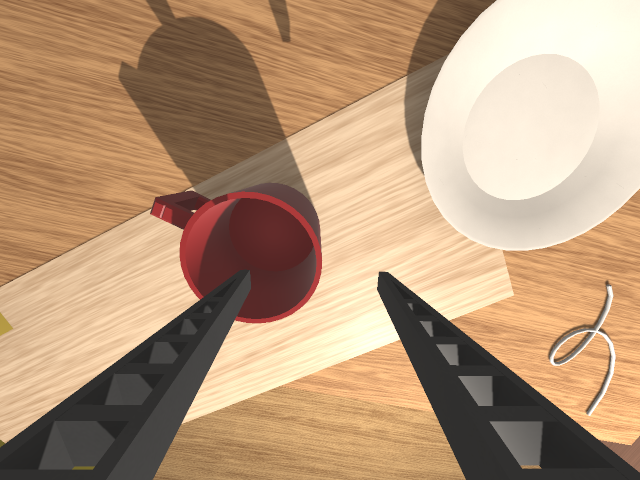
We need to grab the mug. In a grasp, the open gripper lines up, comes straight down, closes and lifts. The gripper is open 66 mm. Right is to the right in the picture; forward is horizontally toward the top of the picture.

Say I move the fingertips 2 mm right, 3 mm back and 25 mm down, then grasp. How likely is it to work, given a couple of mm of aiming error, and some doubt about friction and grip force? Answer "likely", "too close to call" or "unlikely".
too close to call
